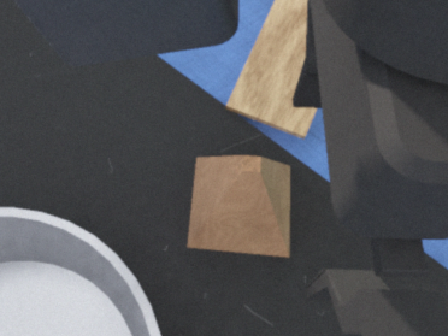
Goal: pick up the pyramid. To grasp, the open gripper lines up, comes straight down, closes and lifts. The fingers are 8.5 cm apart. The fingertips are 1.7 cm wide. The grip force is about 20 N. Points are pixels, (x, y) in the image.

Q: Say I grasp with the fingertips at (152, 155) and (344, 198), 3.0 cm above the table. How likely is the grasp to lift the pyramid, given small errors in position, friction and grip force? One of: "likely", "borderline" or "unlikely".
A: likely
